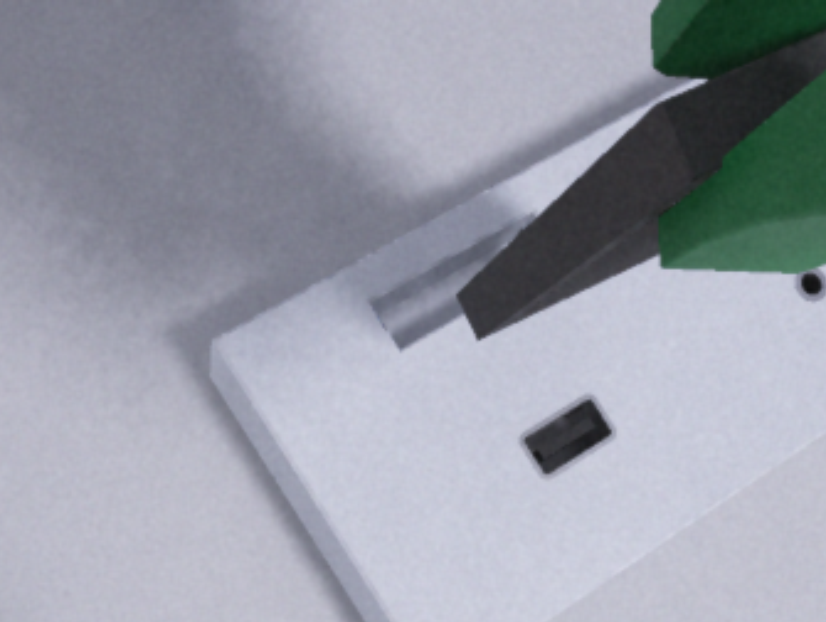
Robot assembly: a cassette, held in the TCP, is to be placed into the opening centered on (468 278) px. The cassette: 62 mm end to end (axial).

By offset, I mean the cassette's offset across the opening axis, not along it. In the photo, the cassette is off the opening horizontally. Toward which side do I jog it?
The left side
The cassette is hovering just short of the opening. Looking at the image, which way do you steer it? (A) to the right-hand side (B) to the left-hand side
B
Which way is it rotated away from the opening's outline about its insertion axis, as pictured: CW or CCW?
CW
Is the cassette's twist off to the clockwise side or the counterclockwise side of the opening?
clockwise
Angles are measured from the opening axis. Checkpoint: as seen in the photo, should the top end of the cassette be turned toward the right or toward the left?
left
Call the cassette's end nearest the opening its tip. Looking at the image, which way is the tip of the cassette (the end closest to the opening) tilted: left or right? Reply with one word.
left
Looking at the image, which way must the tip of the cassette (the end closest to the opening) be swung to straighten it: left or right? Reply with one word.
right
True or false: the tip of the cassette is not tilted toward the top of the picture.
False
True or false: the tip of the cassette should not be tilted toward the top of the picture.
True
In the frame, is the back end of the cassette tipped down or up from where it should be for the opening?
down
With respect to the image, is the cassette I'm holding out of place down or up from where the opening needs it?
down
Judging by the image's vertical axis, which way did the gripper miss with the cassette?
Down
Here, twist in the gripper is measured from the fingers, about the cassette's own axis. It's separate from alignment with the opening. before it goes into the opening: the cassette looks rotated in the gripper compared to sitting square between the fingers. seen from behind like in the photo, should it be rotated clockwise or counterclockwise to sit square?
clockwise
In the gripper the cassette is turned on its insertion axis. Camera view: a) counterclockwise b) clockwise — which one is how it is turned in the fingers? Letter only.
a
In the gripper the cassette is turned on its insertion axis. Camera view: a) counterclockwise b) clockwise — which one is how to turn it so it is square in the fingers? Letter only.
b
